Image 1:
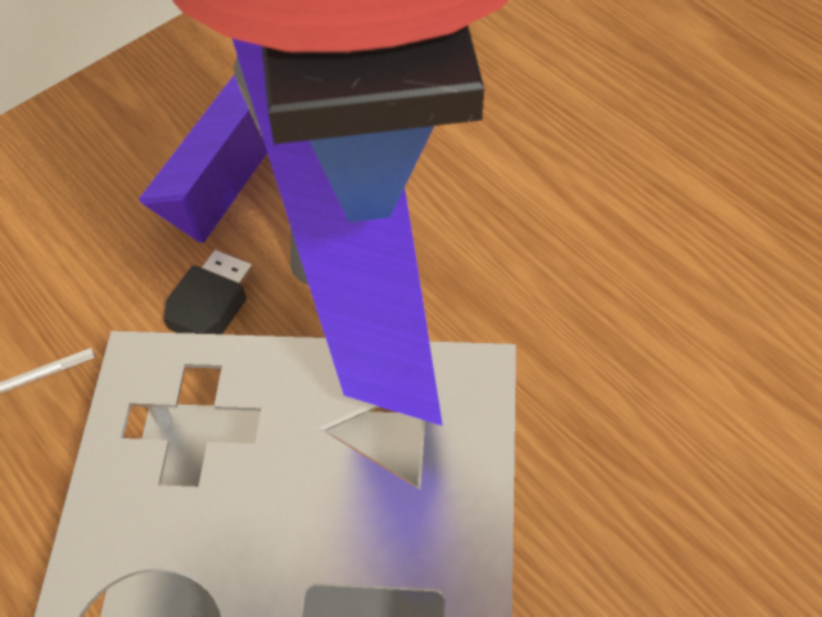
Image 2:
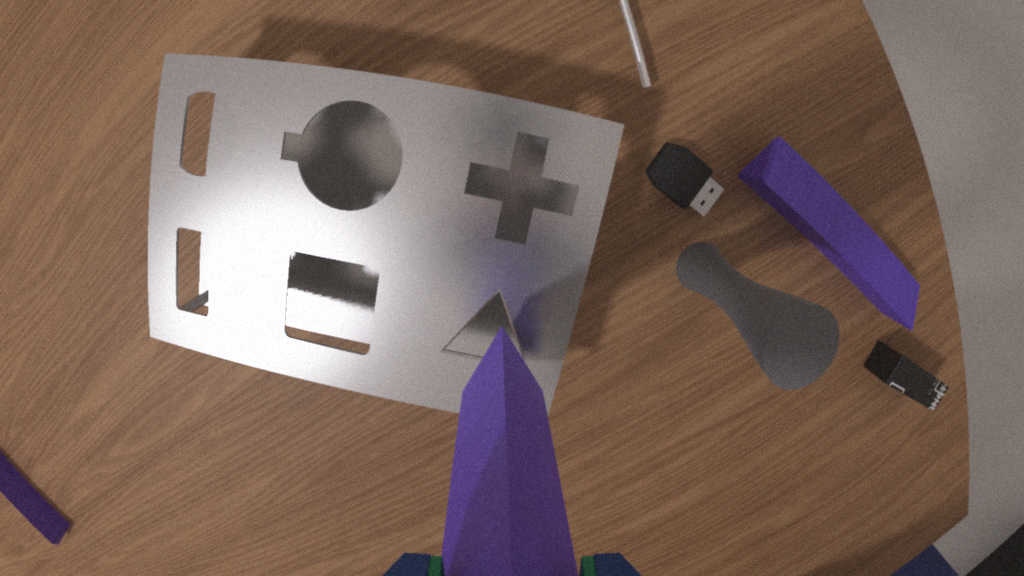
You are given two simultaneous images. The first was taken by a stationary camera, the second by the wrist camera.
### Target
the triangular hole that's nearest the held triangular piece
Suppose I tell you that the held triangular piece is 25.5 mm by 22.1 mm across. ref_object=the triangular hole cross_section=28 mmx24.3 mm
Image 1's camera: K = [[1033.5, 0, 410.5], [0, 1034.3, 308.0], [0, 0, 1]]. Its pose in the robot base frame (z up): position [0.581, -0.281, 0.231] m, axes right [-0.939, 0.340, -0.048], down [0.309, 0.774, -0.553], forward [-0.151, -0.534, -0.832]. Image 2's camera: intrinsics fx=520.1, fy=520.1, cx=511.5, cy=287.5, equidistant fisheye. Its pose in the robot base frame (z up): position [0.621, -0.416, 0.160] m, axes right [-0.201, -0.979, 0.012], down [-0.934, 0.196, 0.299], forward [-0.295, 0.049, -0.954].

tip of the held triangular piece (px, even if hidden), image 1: (404, 387)
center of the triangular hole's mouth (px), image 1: (388, 430)
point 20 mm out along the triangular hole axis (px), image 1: (383, 391)
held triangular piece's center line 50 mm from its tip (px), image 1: (378, 263)
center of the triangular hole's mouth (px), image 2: (489, 337)
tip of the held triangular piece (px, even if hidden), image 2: (502, 368)
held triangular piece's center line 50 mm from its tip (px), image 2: (505, 455)
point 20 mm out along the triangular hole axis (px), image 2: (487, 363)
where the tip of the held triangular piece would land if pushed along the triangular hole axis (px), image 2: (502, 352)
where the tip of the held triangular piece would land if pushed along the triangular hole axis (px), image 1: (407, 412)
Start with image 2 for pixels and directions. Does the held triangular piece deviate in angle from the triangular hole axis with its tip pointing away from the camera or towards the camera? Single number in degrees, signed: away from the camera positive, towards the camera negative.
3
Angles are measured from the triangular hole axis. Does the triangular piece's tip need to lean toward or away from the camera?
It needs to lean toward the camera.
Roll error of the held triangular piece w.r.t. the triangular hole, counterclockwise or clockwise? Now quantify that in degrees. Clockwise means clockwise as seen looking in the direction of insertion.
counterclockwise, 12°
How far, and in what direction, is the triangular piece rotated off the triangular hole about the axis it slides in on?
12 degrees counterclockwise
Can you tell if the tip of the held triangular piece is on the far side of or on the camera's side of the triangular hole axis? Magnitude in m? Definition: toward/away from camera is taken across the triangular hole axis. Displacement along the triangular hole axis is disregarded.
far side, 0.0051 m
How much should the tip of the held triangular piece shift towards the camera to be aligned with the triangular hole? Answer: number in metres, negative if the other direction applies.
0.0051
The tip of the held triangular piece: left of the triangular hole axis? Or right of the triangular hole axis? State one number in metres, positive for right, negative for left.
0.0046
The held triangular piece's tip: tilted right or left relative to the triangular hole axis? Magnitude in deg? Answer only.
left, 1°
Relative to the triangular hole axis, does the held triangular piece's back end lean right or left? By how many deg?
right, 1°
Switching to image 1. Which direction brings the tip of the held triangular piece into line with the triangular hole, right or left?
left
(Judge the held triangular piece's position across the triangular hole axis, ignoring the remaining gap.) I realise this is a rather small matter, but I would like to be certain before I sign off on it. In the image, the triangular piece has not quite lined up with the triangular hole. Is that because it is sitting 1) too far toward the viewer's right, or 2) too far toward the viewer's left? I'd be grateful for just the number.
1
